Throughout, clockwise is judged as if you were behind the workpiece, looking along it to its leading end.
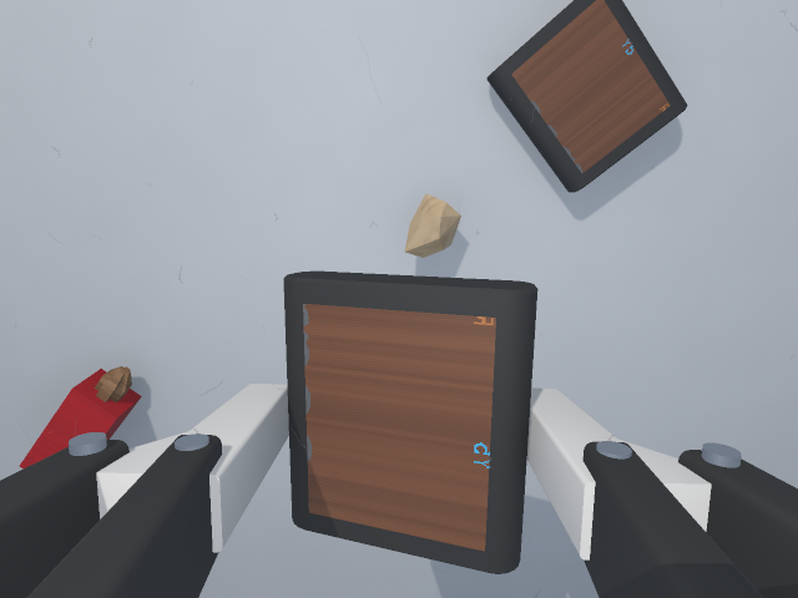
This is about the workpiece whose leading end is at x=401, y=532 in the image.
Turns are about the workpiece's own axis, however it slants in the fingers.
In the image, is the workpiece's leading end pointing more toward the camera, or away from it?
away

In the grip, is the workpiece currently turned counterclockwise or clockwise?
clockwise
